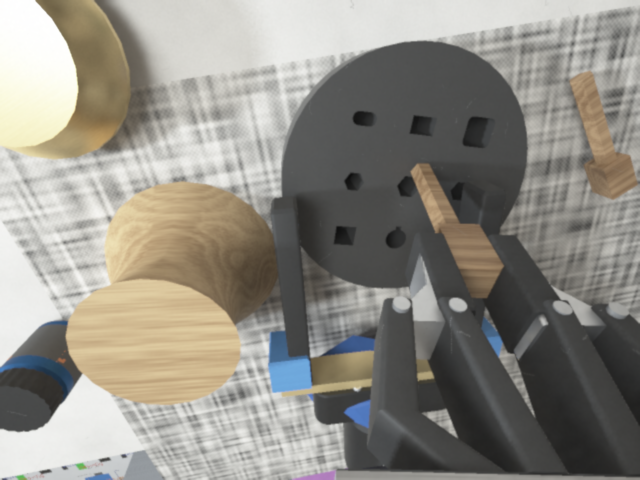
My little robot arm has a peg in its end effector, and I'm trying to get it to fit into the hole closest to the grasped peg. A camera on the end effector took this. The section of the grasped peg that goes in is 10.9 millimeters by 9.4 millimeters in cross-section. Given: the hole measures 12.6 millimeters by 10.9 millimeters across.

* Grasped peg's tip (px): (421, 171)
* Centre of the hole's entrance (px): (408, 186)
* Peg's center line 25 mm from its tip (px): (433, 197)
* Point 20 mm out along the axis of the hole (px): (423, 199)
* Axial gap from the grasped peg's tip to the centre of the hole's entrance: 1 mm
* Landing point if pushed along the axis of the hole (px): (420, 171)
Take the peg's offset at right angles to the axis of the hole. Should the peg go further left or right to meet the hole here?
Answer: left
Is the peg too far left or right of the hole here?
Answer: right
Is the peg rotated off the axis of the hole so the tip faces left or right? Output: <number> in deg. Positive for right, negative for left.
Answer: 7
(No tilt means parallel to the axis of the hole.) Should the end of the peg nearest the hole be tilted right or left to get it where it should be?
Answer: left
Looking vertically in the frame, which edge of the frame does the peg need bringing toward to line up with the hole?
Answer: The bottom edge
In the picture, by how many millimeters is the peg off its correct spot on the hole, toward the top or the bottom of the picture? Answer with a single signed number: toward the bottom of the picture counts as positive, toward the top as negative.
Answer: -8 mm
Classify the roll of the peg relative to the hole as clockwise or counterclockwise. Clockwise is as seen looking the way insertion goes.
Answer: Counterclockwise
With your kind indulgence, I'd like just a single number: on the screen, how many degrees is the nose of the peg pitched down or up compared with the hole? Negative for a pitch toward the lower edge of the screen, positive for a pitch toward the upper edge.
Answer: +13°
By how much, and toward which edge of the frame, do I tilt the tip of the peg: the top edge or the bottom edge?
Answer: 13° toward the bottom edge
